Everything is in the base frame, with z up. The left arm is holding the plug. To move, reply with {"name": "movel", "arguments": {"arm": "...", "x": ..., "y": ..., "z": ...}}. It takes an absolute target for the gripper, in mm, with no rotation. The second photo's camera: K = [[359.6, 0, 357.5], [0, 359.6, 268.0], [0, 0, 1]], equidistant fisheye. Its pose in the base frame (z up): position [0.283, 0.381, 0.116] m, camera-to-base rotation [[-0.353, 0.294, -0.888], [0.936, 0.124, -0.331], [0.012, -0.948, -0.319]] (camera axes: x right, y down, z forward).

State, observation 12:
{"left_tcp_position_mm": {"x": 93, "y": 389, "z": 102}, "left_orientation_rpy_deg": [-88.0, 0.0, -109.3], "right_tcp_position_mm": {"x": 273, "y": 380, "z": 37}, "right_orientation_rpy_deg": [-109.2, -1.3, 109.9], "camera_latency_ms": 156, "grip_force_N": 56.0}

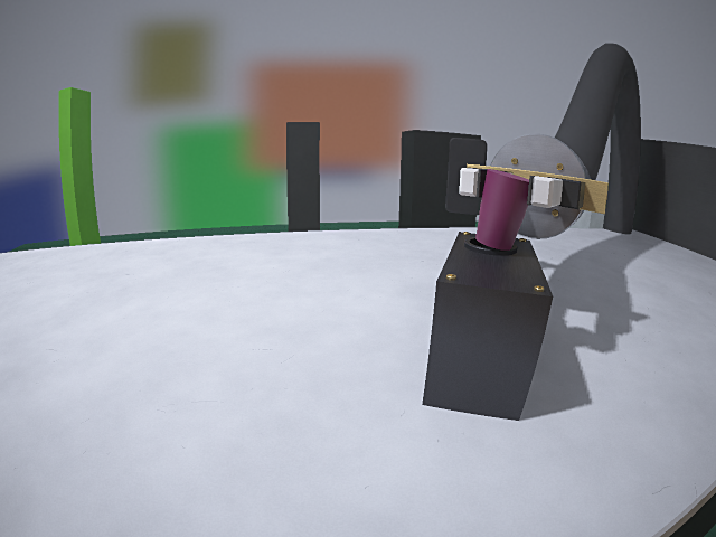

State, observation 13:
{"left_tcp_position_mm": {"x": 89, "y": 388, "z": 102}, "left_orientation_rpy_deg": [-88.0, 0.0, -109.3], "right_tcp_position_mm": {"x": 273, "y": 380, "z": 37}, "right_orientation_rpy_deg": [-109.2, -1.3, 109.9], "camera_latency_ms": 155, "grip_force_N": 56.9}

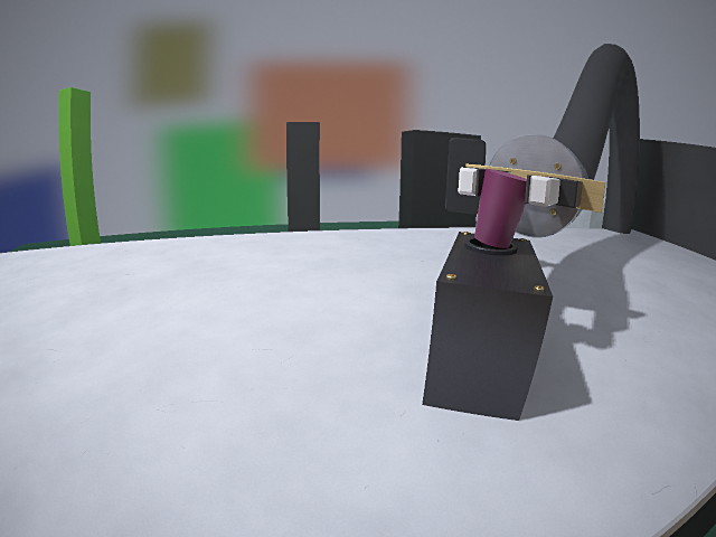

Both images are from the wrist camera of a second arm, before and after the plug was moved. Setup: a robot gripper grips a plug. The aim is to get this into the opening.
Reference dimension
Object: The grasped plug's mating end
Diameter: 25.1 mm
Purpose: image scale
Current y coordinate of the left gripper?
388

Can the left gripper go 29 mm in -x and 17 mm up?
{"name": "movel", "arguments": {"arm": "left", "x": 60, "y": 388, "z": 119}}
